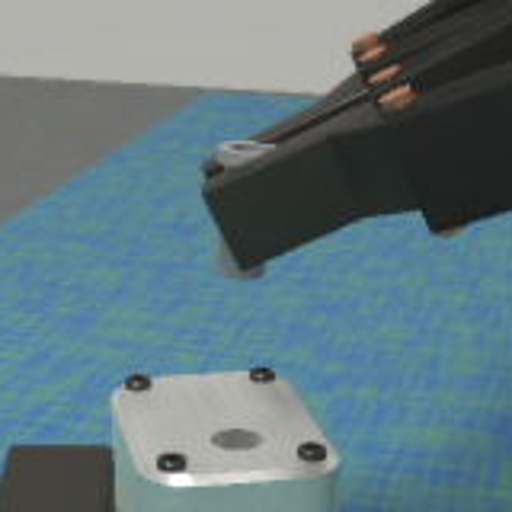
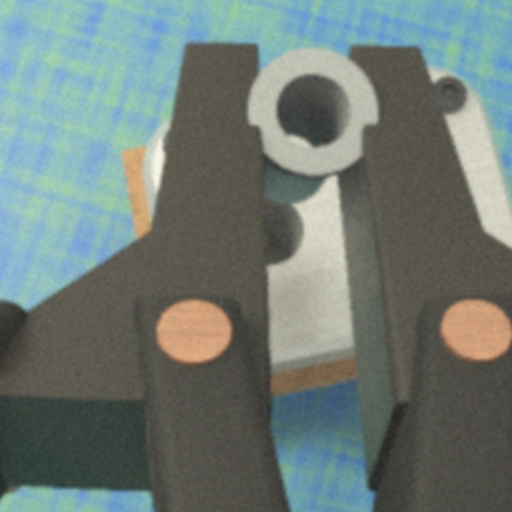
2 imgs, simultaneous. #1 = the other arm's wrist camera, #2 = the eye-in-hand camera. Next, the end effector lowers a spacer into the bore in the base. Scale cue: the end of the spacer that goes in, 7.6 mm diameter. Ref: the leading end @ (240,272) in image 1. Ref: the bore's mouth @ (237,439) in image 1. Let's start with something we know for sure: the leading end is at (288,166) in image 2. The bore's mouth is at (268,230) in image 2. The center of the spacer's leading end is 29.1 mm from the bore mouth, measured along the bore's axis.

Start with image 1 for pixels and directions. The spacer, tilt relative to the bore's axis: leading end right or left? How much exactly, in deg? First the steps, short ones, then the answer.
Leading end at (240,272)
10 mm back along its center line: (245,210)
If it were straight, that would be at (241,210)
The difference has a component of 3.5 px right
At about 6.38 px/mm, that's 3.5 / 6.38 = 0.5 mm
Its tail end leans asin(0.5 / 10) = 3° that way, so its leading end points left
So: Left, 3°
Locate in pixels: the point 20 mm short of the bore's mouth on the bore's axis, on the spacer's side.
(239,326)
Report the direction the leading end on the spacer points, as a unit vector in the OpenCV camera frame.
[-0.06, 0.89, 0.44]
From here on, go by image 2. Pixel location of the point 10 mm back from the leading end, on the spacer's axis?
(300,140)
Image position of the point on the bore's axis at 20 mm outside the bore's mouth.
(282,189)
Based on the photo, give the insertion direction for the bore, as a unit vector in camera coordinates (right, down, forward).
[0.00, 0.34, 0.94]
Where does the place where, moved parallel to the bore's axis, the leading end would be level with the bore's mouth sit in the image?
(267,230)
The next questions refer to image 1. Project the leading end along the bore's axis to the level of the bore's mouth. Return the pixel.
(237,439)
